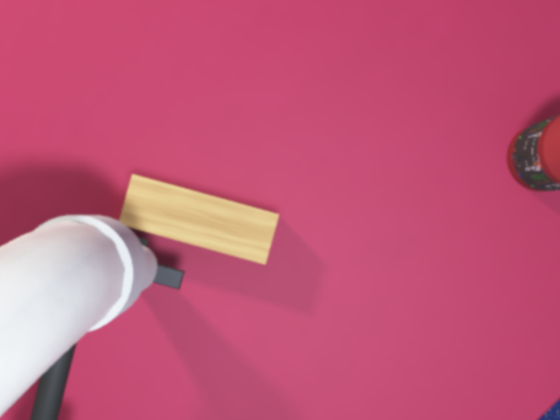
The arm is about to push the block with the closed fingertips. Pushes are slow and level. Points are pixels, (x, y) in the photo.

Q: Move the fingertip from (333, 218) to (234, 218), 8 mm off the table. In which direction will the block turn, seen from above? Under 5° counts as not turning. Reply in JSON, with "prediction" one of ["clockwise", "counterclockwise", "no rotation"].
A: {"prediction": "no rotation"}

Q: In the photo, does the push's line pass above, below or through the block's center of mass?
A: Through it

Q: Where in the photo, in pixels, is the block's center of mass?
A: (199, 219)
